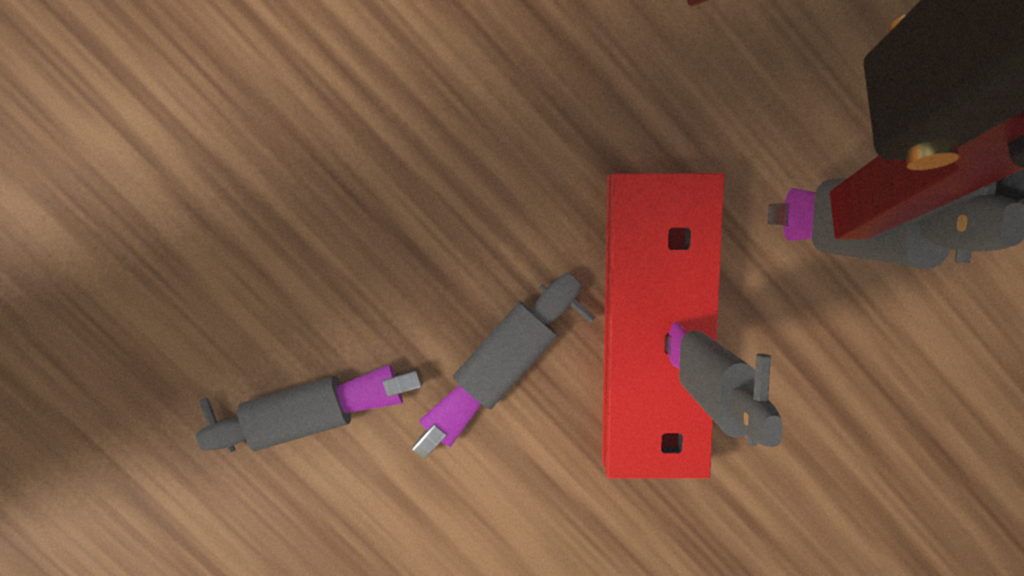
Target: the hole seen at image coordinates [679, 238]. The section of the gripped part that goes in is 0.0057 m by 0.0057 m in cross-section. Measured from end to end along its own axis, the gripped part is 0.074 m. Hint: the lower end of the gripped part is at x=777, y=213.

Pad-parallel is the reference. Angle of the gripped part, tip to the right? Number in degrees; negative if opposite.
+1
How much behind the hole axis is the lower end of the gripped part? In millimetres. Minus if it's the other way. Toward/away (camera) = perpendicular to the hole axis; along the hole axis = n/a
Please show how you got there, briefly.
Tip at x=777, y=213, hole at x=679, y=238
Gap along the axis ≈ 11.4 mm
Pushed straight in, it lands at x=760, y=213
Its miss has a component of 75.6 px away from the viewer
Scale that way ≈ 3.49 px/mm
Offset = 75.6 / 3.49 = 21.7 mm
Answer: +21.7
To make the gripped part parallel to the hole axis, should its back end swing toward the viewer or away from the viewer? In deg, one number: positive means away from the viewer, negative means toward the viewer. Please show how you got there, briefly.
If it were straight, the gripped part would be seen about 24° from end-on
It's seen about 24° from end-on
Its back end leans 24 - 24 = 0°
Answer: 0
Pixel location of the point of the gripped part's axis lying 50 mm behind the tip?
x=900, y=219
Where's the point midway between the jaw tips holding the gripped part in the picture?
x=896, y=214
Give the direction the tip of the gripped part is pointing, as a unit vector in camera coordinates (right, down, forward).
[0.01, -0.15, 0.99]
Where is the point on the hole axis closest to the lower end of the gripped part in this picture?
x=691, y=241
